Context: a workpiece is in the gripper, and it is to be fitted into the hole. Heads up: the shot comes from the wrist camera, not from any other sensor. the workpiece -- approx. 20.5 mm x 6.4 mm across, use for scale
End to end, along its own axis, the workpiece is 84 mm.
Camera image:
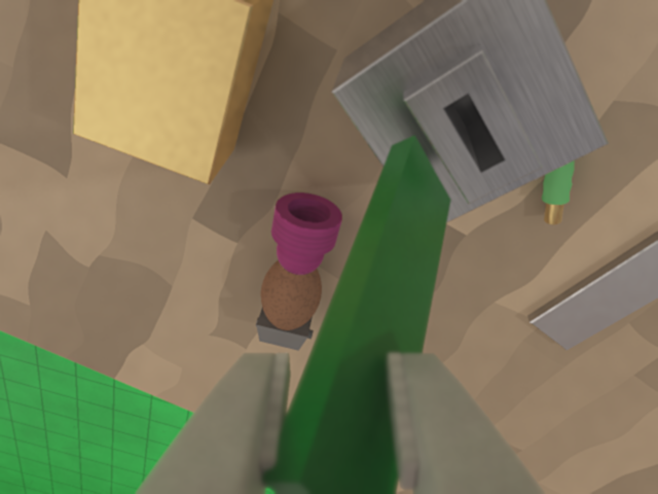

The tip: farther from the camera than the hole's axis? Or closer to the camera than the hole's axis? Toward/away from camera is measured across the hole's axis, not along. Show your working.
Tip at [422, 172], hole at [474, 134]
Gap along the axis ≈ 6.4 mm
Pushed straight in, it lands at [421, 162]
Its miss has a component of 13.0 px farther from the camera
Scale that way ≈ 3.57 px/mm
Offset = 13.0 / 3.57 = 3.6 mm
So: Farther

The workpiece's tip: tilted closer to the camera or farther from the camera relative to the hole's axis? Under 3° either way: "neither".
Closer

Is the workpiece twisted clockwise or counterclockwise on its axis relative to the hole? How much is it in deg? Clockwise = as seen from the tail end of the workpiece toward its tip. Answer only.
3° clockwise

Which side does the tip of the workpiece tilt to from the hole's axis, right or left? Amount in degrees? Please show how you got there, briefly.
Tip at [422, 172]
50 mm back along its center line: [380, 321]
If it were straight, that would be at [434, 301]
The difference has a component of 59.5 px left
At about 5.7 px/mm, that's 59.5 / 5.7 = 10.4 mm
Its tail end leans asin(10.4 / 50) = 12° that way, so its tip points right
So: 12° right

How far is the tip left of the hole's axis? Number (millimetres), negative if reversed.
14.5

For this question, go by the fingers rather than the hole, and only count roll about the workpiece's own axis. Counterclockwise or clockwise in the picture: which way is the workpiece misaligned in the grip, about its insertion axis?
counterclockwise
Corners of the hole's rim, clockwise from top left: [442, 108], [468, 92], [505, 160], [480, 173]
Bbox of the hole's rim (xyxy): [442, 92, 505, 173]
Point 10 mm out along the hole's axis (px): [480, 150]
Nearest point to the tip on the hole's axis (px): [478, 144]
